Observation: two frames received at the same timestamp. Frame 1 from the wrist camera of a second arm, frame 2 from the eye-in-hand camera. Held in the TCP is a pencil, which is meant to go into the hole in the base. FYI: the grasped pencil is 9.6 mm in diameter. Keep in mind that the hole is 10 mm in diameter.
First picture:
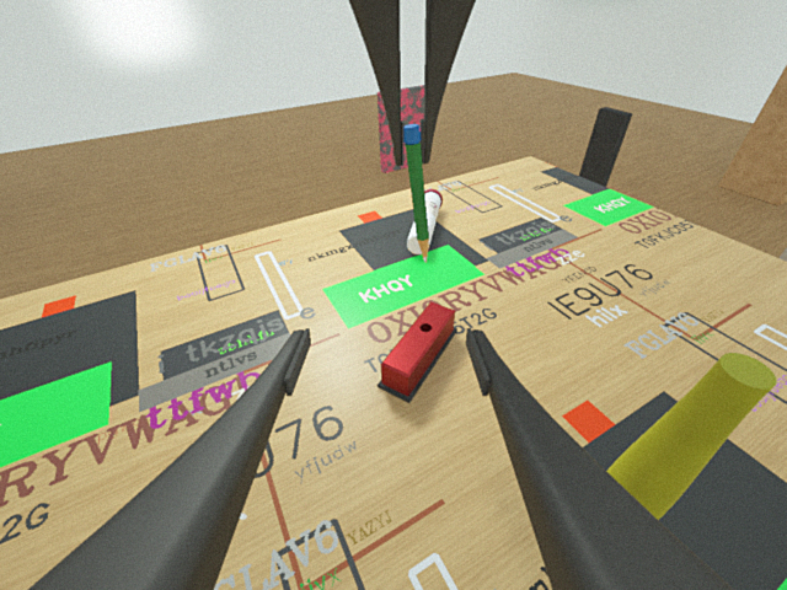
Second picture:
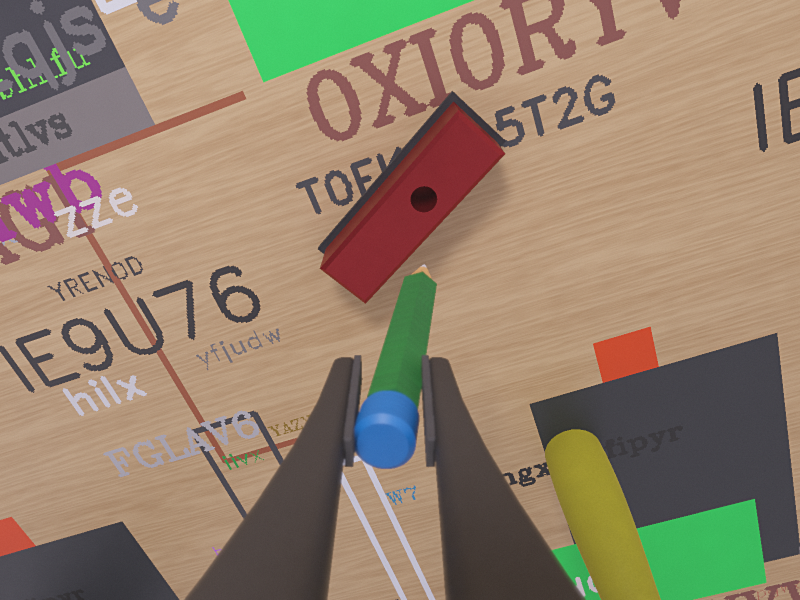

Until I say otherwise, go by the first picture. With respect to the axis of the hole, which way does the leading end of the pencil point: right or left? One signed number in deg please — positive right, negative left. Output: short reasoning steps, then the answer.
Leading end at (425, 262)
50 mm back along its center line: (418, 192)
If it were straight, that would be at (428, 193)
The difference has a component of 10.2 px left
At about 1.68 px/mm, that's 10.2 / 1.68 = 6.1 mm
Its back end leans asin(6.1 / 50) = 7° that way, so its leading end points right
So: 7
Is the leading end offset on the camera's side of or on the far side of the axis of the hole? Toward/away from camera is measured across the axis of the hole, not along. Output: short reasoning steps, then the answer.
The first picture: leading end at (425, 262), hole at (425, 327)
The second picture: leading end at (424, 266), hole at (423, 199)
Let g be the gap along the axis, d the offset away from the first picture's camera, and s the offset to the right in the first picture
s ≈ -1.9 mm
In the first picture it looks 44.5 mm out along the axis: 0.7 g + 0.71 d = 44.5
In the second picture it looks 18.2 mm out along the axis: 0.27 g - 0.89 d + 0.37 s = 18.2
Solving: g = 65.1 mm, d = -1.5 mm
So: camera's side
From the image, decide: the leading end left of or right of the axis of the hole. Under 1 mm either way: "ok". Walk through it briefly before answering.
Leading end at (425, 262), hole at (425, 327)
Gap along the axis ≈ 64.7 mm
Pushed straight in, it lands at (423, 328)
Its miss has a component of 2.4 px left
Scale that way ≈ 1.26 px/mm
Offset = 2.4 / 1.26 = 1.9 mm
So: left
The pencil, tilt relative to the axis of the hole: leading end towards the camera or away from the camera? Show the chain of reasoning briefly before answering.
If it were straight, the pencil would be seen about 55° from end-on
It's seen about 58° from end-on
Its back end leans 58 - 55 = 3° away from the camera, so its leading end points towards the camera
So: towards
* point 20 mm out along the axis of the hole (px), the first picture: (426, 309)
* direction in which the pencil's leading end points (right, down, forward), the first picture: [0.14, 0.79, 0.59]
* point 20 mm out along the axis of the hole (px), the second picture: (425, 215)
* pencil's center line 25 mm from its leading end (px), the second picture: (416, 297)
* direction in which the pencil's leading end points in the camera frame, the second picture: [0.11, -0.35, 0.93]
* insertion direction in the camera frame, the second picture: [0.00, -0.42, 0.91]
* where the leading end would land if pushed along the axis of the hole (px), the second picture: (417, 201)
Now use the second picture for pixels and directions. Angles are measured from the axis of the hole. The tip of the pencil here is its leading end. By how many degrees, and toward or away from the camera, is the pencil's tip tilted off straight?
5 degrees, away from the camera.
